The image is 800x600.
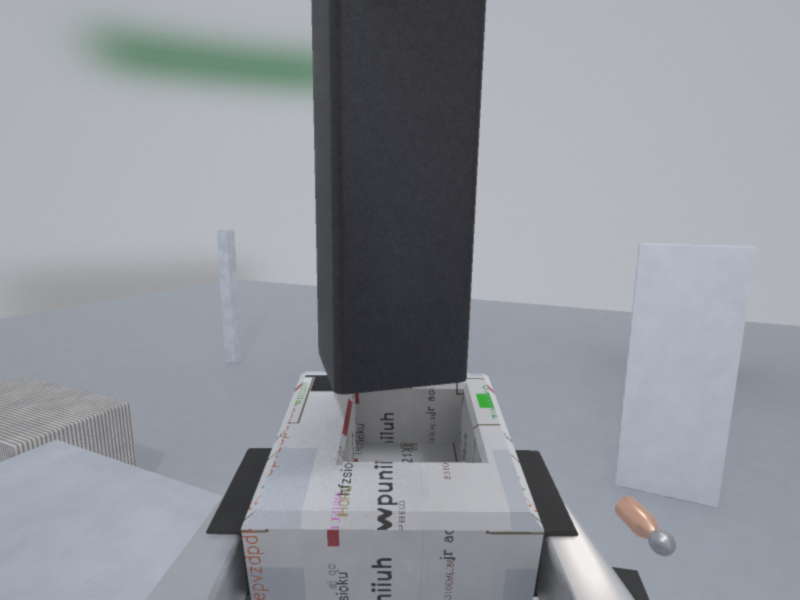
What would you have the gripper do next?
Tilt the held beam's back end 9° toward the viewer, pivoting on its tip. Turn it 16° clockwise, as seen from its back end. Move the held beam 6 mm to the right and 1 mm toward the viewer. Then push it straight in.
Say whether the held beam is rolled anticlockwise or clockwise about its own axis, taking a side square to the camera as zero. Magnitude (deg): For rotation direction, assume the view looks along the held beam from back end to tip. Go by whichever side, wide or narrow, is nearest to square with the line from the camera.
15° anticlockwise
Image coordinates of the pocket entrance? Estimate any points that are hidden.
(410, 417)
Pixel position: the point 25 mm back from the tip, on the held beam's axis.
(388, 262)
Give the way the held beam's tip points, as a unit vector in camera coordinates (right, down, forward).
[-0.02, 0.98, 0.21]
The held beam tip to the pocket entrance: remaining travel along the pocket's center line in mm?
15 mm
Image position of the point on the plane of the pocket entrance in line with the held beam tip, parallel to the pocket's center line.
(386, 415)
